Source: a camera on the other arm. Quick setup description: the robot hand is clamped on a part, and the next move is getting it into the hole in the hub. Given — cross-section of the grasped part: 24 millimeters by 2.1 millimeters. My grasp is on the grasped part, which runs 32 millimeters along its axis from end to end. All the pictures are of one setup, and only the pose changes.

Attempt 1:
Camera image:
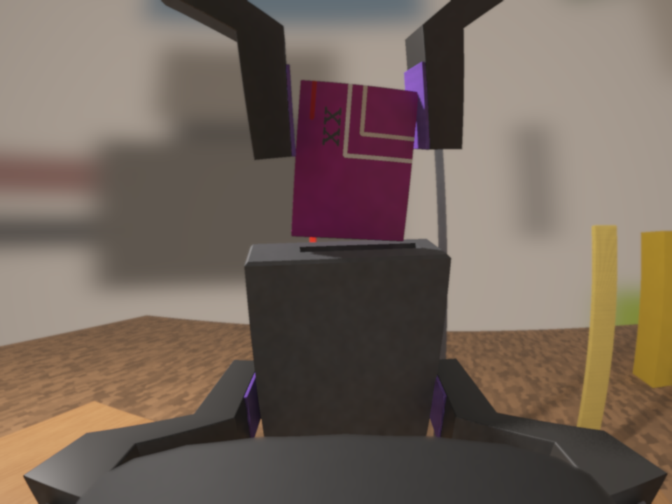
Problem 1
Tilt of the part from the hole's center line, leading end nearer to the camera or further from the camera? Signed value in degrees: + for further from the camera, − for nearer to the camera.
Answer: 0
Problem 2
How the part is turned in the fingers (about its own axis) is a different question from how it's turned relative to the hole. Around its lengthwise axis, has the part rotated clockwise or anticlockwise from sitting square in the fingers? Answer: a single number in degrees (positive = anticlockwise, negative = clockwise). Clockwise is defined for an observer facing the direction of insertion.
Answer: 0
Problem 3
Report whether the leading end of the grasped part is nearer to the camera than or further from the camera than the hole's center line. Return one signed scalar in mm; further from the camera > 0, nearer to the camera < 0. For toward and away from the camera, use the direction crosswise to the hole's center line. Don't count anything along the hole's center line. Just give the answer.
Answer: -0.5
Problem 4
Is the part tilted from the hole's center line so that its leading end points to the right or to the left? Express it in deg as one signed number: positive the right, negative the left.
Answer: -4
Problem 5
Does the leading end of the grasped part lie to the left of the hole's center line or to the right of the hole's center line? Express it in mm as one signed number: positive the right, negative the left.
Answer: -2.8
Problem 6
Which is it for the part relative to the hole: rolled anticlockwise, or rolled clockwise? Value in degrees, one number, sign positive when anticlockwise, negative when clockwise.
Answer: -1
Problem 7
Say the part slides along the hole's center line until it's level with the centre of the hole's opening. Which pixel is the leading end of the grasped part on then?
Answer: (347, 247)

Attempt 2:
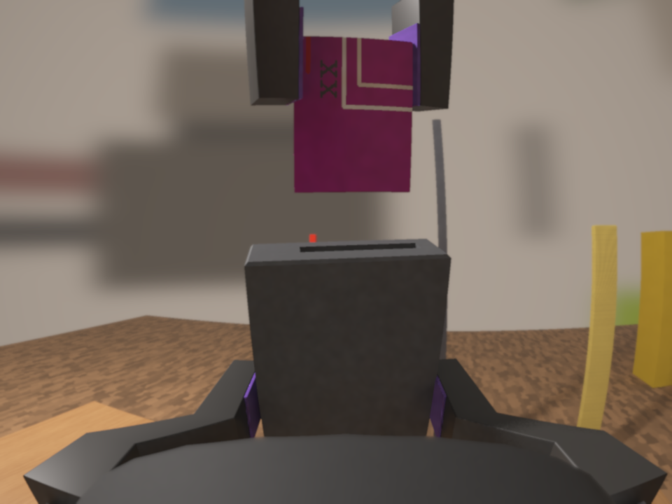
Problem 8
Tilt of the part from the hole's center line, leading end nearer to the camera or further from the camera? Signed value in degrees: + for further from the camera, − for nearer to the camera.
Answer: 0
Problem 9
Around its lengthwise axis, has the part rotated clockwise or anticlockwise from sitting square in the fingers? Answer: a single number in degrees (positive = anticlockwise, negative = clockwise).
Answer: -13
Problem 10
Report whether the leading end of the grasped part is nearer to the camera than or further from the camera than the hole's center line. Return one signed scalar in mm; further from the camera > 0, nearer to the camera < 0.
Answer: -0.6
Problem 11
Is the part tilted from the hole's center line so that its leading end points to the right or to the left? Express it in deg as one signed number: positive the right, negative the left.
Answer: 0
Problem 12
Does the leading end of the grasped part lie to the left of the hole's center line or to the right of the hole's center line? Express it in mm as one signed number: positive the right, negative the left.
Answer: -1.8
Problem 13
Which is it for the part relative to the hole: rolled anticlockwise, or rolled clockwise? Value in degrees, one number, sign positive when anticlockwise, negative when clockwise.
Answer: -1
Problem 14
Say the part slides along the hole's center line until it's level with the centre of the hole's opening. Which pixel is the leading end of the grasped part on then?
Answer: (352, 248)
